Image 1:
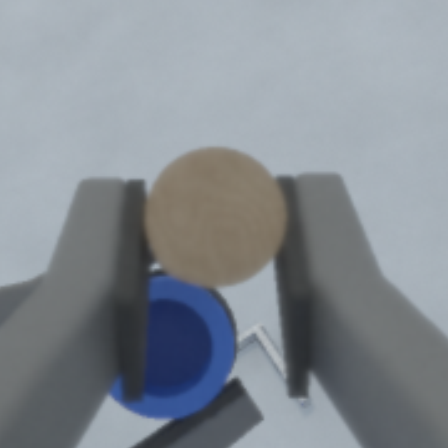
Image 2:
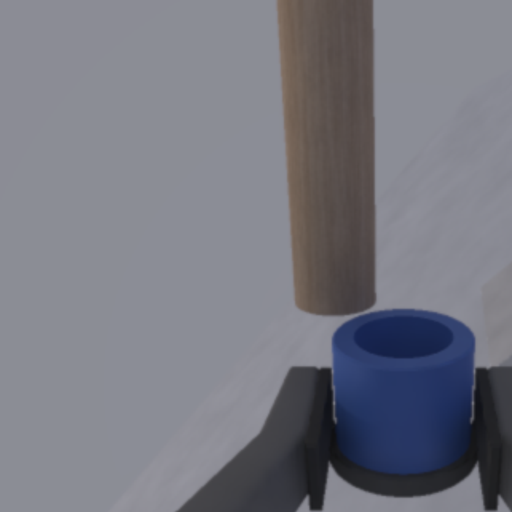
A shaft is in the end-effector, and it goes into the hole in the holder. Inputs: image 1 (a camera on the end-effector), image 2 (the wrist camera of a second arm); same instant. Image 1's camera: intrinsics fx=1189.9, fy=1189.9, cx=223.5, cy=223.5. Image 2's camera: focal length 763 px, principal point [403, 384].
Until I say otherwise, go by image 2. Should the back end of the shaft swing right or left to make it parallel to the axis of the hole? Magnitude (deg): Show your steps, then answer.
Tip at [335, 300]
30 mm back along its center line: [329, 134]
If it were straight, that would be at [328, 135]
The difference has a component of 1.6 px right
At about 5.92 px/mm, that's 1.6 / 5.92 = 0.3 mm
Its back end leans asin(0.3 / 30) = 1° that way, so its tip points left
Final answer: 1 degree left
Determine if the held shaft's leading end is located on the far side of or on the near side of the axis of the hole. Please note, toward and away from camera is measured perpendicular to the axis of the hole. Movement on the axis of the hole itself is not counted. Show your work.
Tip at [335, 300], hole at [403, 336]
Gap along the axis ≈ 0.3 mm
Pushed straight in, it lands at [335, 302]
Its miss has a component of 34.7 px to the far side
Scale that way ≈ 2.24 px/mm
Offset = 34.7 / 2.24 = 15.5 mm
Final answer: far side
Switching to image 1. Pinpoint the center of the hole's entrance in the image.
[163, 348]
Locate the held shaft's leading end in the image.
[193, 239]
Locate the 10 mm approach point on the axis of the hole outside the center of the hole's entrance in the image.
[162, 352]
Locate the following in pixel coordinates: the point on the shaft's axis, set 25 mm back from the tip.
[198, 234]
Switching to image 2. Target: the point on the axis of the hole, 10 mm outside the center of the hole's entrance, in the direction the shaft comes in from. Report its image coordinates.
[403, 280]
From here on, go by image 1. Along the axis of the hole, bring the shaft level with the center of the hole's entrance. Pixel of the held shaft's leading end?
[193, 239]
